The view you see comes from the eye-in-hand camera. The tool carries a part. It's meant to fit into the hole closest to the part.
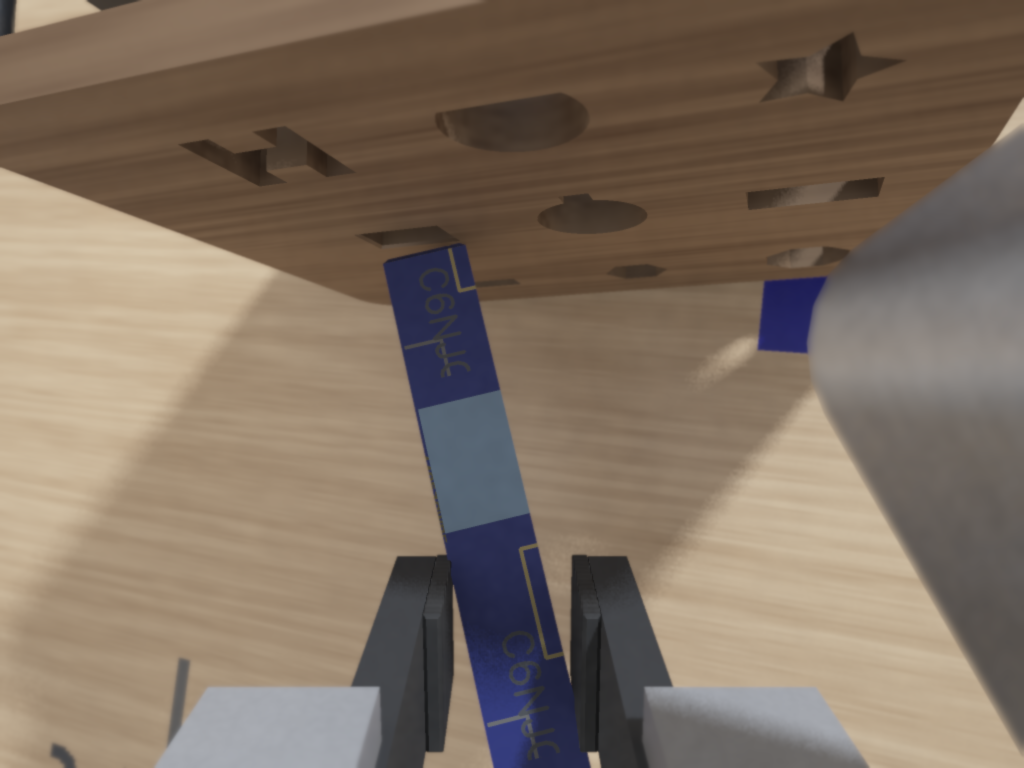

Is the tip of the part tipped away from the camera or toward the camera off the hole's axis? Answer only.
away
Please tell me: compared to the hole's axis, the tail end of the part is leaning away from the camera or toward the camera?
toward
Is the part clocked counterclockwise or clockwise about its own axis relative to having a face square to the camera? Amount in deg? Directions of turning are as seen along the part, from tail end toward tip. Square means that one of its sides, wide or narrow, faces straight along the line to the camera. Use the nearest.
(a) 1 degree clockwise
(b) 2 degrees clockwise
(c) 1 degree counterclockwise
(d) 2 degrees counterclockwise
d
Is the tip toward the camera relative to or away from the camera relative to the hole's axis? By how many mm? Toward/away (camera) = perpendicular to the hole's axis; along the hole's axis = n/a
away, 1 mm
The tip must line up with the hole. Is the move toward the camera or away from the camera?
toward
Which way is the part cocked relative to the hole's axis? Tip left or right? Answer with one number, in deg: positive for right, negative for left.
-13
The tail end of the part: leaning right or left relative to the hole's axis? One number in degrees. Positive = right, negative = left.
13
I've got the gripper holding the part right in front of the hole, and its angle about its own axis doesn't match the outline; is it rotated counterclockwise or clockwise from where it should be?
It's rotated 20° clockwise from where it should be.
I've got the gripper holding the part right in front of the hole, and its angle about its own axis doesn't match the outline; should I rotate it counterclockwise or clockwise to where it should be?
Rotate it 20° counterclockwise.
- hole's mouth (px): [407, 237]
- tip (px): [425, 257]
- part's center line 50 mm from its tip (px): [498, 570]
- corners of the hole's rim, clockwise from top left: [357, 235], [435, 226], [456, 240], [382, 248]
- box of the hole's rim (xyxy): [357, 226, 456, 248]
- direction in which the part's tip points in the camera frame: [-0.23, -0.96, 0.17]
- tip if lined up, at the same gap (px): [407, 254]
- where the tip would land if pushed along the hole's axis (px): [426, 240]
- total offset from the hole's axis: 3 mm
